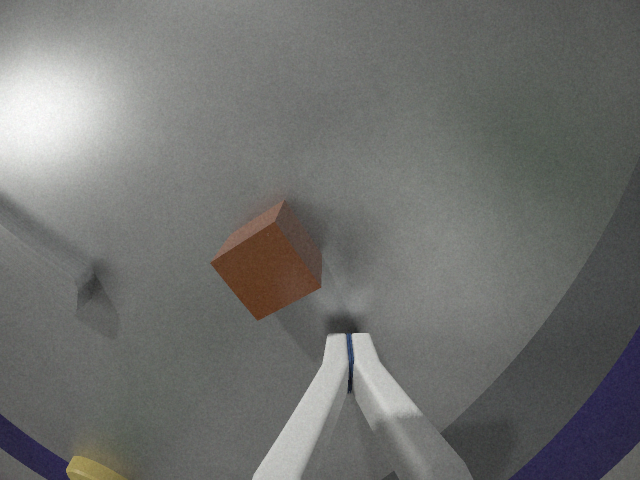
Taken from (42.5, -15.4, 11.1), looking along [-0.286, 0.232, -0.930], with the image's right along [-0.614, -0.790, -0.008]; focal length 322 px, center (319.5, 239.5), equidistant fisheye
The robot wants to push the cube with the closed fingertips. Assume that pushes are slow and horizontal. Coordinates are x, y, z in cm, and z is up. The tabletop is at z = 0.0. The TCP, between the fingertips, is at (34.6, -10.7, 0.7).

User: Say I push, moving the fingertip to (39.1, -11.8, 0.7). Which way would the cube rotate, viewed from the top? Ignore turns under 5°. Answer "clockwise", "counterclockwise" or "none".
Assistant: counterclockwise

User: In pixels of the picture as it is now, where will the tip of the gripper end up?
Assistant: (301, 258)

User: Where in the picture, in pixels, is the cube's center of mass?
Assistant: (270, 258)

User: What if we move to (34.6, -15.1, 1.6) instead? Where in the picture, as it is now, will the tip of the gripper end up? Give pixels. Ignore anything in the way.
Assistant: (445, 307)

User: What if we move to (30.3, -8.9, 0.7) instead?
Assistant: (369, 414)

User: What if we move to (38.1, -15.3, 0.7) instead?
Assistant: (398, 225)

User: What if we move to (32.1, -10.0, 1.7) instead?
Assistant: (370, 403)
